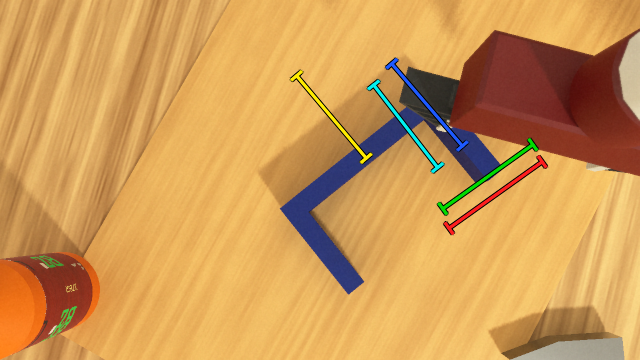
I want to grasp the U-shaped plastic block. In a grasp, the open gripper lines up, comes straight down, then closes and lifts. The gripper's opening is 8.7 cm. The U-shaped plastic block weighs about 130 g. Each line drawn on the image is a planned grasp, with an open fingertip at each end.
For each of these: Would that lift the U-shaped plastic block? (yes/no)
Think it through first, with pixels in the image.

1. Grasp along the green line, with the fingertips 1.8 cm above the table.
Open fingertips: (442, 208) and (532, 144)
Way in: clear.
The fingers overlap it by 1.5 cm from their tips.
Width at the pads: 1.5 cm
Once gripped, the pads press on it head-on.
Weight: about 130 g
Center of mass: (377, 175), 8.6 cm horizontally from the middle of where it's gripped
The pads can hold that.
Answer: yes
